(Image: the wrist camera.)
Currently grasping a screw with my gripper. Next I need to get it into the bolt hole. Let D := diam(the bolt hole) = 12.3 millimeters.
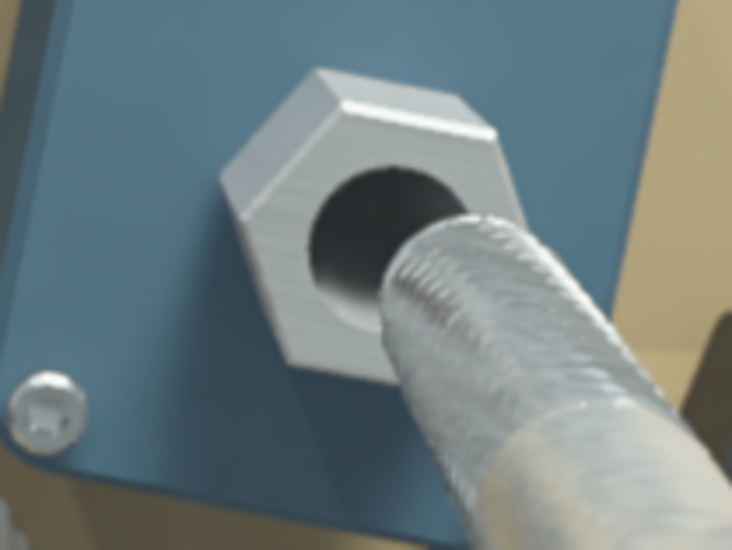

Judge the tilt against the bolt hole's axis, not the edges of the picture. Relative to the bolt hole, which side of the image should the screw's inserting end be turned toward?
Left
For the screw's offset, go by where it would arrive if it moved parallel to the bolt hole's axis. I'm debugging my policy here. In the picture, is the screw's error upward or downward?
Upward
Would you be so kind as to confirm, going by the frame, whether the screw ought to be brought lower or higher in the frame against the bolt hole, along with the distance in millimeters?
Lower, 3.3 mm
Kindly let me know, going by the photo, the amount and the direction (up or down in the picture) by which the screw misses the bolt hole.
Up, 3.3 mm
